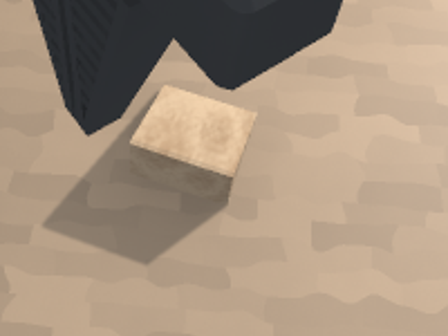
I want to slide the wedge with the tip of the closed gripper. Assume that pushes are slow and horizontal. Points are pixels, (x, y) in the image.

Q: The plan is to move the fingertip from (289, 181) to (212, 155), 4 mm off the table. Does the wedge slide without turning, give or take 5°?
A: Yes.
